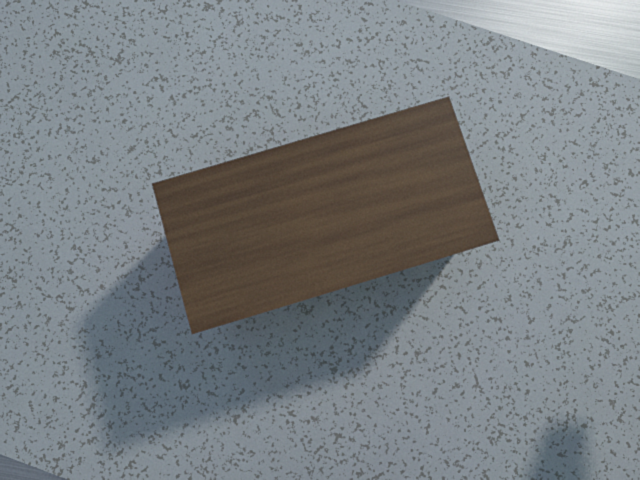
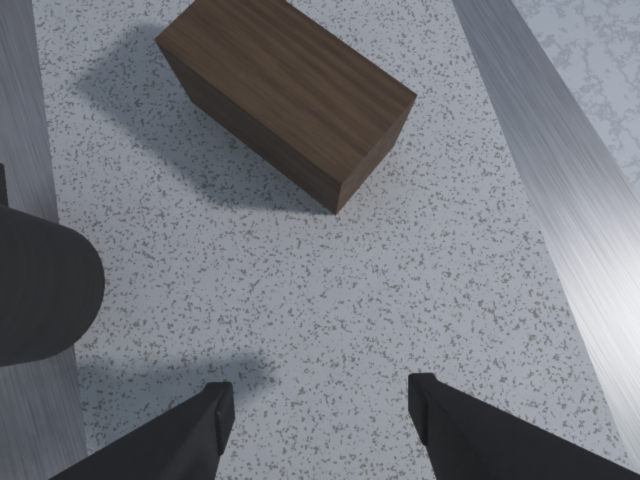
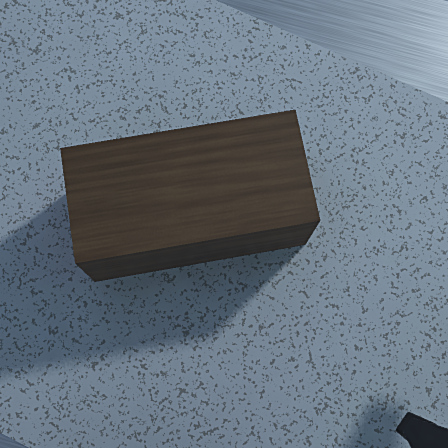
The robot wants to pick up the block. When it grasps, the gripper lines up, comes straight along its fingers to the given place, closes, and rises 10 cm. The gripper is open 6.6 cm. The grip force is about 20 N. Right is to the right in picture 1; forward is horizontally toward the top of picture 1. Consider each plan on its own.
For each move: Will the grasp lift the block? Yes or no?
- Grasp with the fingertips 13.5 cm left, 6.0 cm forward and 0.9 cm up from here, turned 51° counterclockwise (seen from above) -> No
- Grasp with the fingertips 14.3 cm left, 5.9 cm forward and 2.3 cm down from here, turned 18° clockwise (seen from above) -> No
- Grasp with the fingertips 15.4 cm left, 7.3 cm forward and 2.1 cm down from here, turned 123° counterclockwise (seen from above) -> No
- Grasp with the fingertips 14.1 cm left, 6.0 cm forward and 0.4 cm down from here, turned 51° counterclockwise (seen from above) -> Yes
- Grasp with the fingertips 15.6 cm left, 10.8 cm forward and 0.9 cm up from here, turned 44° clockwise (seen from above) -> No
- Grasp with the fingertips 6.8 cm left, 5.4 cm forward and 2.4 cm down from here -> No
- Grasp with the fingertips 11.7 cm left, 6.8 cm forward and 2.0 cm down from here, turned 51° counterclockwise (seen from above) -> Yes
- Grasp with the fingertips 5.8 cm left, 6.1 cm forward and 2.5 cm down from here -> No
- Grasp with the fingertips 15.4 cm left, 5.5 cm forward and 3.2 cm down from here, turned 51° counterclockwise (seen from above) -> Yes
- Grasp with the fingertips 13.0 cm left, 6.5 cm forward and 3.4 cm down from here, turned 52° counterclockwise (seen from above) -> Yes
